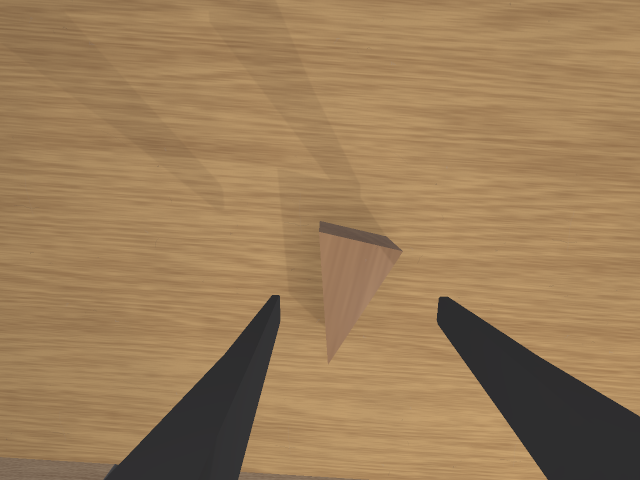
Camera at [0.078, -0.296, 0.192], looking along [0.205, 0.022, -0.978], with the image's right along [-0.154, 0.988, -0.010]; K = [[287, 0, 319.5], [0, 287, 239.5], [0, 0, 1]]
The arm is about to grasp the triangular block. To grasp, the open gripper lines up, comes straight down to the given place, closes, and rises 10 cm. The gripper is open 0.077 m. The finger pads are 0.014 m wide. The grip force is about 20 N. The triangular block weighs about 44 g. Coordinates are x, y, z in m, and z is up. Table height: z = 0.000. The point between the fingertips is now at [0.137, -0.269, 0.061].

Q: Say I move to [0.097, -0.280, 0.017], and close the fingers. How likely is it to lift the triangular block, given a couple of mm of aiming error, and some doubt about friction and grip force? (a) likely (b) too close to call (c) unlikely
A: b

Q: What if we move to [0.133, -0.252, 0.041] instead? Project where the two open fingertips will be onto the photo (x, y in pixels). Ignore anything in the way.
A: [316, 289] and [454, 290]

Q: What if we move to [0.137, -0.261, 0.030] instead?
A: [301, 286] and [430, 287]
